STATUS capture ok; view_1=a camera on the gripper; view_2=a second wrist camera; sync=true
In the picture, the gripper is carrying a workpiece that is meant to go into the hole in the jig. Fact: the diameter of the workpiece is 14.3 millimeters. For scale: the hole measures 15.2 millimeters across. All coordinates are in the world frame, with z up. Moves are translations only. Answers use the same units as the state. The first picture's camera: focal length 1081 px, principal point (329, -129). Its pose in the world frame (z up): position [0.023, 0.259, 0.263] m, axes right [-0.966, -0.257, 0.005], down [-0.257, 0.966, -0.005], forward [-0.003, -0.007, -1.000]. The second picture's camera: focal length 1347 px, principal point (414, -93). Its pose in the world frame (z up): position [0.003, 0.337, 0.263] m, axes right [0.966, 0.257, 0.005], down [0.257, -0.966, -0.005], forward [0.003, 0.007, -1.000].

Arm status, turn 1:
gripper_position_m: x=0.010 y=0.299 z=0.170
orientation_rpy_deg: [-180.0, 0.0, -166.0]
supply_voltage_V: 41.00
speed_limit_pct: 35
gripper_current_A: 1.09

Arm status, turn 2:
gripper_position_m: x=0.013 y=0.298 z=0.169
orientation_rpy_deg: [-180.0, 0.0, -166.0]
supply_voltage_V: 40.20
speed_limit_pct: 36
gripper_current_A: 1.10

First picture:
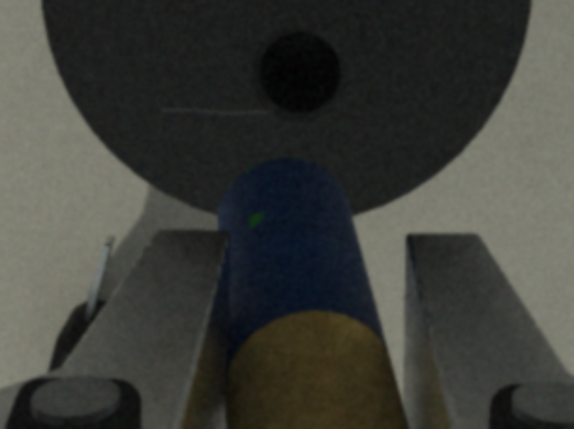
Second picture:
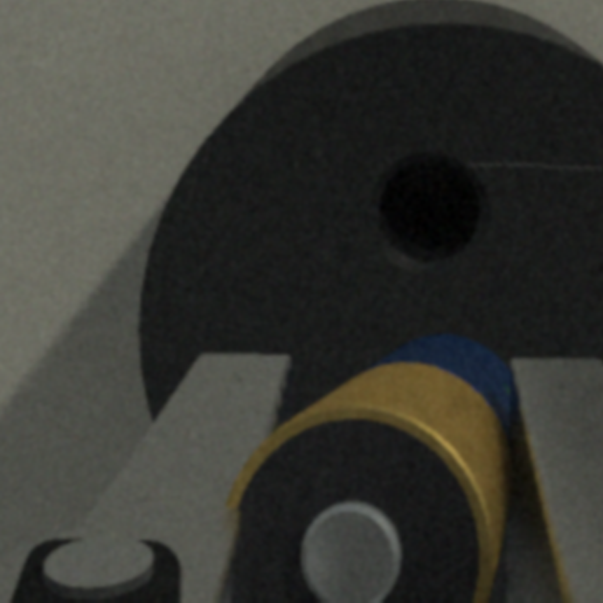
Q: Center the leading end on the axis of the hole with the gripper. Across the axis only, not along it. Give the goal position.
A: x=0.013 y=0.298 z=0.169
